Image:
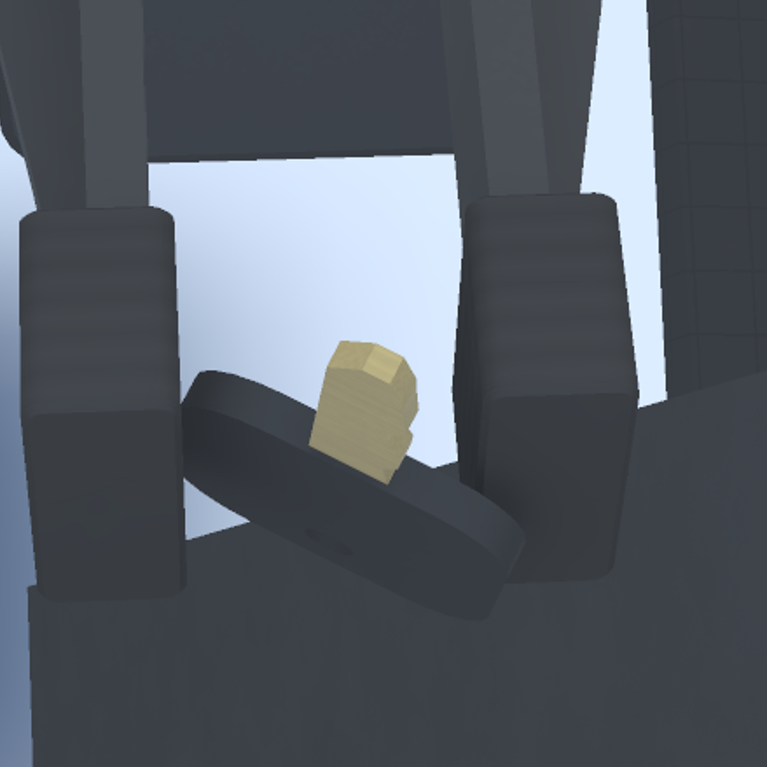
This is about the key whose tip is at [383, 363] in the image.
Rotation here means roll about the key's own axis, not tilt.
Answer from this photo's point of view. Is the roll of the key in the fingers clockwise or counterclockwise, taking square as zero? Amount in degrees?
clockwise, 29 degrees
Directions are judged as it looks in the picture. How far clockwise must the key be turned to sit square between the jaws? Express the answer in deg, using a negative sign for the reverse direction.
-29
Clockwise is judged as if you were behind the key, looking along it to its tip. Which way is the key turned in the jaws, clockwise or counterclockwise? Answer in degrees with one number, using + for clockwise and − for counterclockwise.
-29
